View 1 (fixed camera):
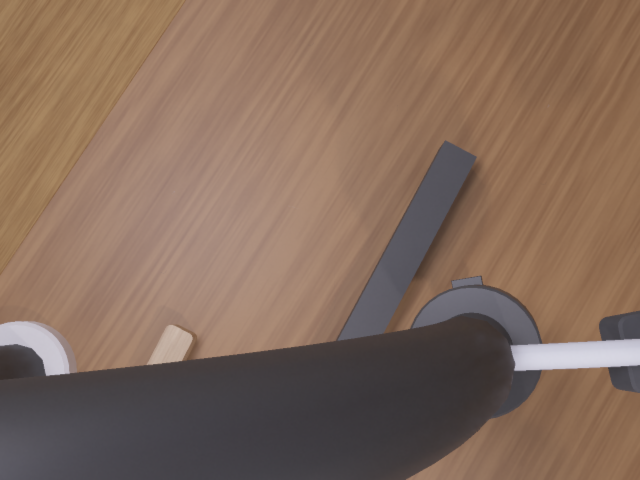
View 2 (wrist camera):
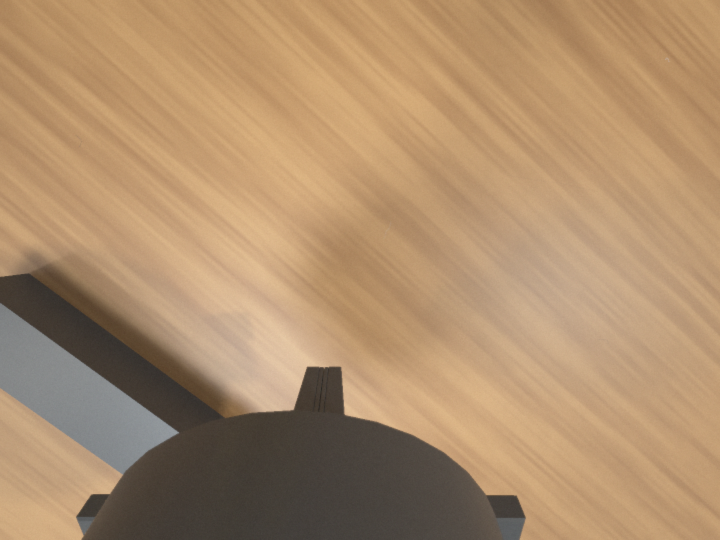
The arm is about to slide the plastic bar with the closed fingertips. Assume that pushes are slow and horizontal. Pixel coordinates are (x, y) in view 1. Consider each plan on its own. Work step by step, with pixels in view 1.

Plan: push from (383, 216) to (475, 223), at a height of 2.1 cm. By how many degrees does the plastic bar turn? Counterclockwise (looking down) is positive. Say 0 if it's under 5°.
Center of mass: (387, 283)
Looking along the push, its line passes 5.7 cm left of the center of mass.
Pushing on the left turns it clockwise.
Answer: -23

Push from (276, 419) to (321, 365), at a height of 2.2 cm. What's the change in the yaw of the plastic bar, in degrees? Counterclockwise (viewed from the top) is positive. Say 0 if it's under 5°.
Center of mass: (387, 283)
Looking along the push, its line passes 0.2 cm right of the center of mass.
That leaves almost no lever to turn it.
Answer: 0

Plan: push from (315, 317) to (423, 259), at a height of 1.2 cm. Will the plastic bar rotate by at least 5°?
Center of mass: (387, 283)
Looking along the push, its line passes 0.3 cm left of the center of mass.
That leaves almost no lever to turn it.
Answer: No

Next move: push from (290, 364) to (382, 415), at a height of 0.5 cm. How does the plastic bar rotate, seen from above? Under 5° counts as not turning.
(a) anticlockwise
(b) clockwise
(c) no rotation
Center of mass: (387, 283)
Looking along the push, its line passes 10.1 cm right of the center of mass.
Pushing on the right turns it counterclockwise.
Answer: a

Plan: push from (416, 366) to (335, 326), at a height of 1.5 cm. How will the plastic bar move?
Center of mass: (387, 283)
Looking along the push, its line passes 5.3 cm left of the center of mass.
Pushing on the left turns it clockwise.
Answer: It slides, and turns clockwise by about 20° (seen from above).
